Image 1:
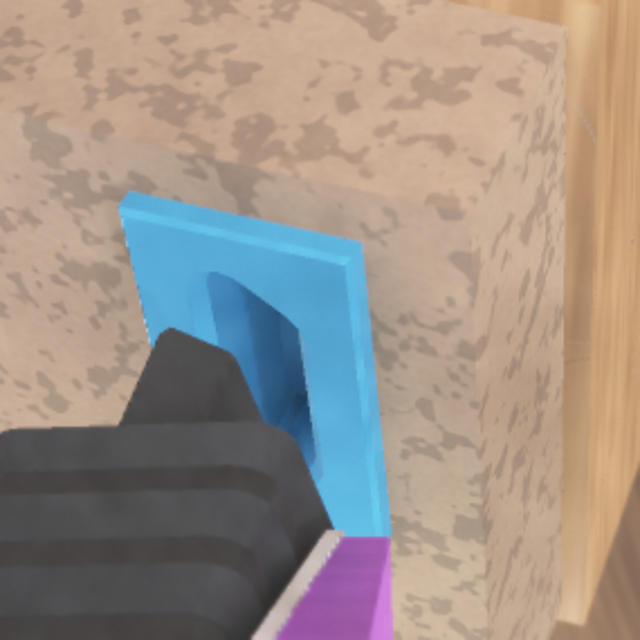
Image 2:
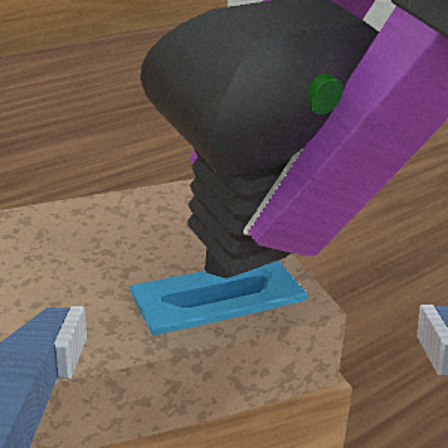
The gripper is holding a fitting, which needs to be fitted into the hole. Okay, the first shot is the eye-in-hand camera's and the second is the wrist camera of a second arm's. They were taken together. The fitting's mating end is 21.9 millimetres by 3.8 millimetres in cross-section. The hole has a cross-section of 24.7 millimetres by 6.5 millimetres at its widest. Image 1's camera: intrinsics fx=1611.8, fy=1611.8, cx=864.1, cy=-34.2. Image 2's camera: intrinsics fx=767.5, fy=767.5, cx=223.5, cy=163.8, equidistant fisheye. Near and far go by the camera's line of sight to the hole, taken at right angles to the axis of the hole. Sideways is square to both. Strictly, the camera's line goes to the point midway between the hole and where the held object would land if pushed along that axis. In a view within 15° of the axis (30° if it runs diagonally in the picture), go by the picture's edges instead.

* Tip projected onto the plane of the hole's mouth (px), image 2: (251, 289)
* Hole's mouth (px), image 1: (259, 397)

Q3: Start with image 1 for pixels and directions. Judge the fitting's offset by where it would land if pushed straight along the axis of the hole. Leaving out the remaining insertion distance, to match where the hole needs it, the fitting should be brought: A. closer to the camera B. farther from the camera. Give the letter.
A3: B

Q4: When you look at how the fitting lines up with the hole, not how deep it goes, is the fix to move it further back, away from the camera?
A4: Yes
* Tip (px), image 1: (240, 427)
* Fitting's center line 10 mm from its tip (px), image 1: (191, 560)

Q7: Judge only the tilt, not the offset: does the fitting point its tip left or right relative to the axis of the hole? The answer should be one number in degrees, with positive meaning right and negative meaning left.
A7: -8.7
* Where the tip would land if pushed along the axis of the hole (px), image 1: (287, 347)

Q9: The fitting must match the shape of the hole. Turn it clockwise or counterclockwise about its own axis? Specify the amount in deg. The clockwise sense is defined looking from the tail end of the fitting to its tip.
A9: 9.9° clockwise

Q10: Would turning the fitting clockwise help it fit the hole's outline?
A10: Yes.
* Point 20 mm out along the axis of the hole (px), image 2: (219, 207)
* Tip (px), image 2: (253, 262)
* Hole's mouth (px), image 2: (218, 289)
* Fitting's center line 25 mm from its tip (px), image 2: (268, 164)
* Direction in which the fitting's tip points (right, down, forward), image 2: [-0.09, 0.82, 0.56]
